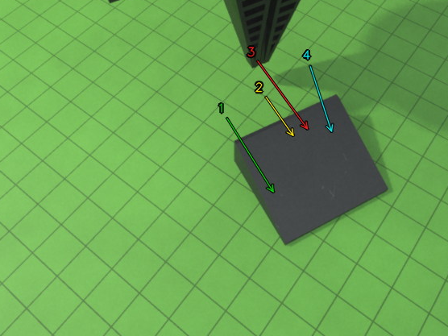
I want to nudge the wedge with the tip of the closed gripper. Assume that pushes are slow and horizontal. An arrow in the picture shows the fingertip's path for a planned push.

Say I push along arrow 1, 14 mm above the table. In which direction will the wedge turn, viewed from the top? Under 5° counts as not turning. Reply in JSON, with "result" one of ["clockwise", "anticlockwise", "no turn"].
{"result": "anticlockwise"}
